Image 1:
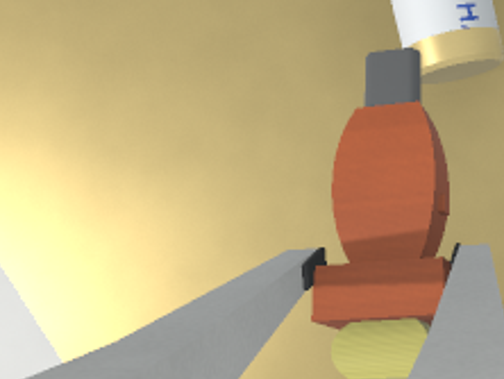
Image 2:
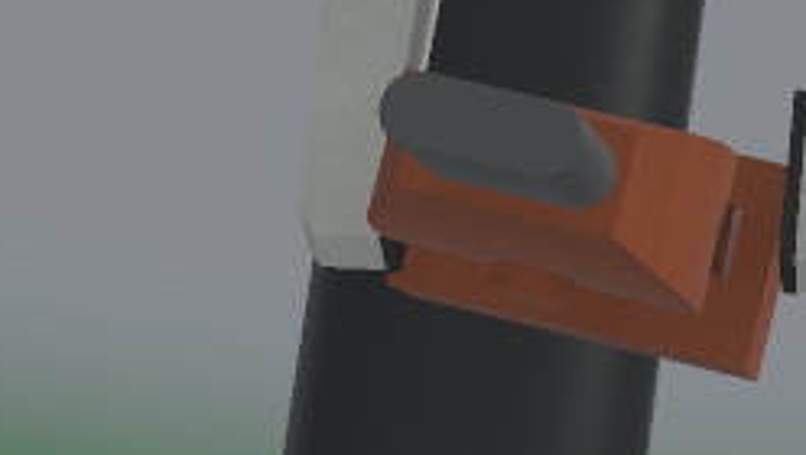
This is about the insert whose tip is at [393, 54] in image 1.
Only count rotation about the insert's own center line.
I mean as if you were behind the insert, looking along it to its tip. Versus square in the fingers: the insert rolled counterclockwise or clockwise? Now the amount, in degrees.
counterclockwise, 10°

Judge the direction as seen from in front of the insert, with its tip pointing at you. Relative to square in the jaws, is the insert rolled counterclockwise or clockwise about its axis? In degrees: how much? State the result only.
clockwise, 10°

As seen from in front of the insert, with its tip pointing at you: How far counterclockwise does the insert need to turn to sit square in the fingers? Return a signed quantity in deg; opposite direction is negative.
10
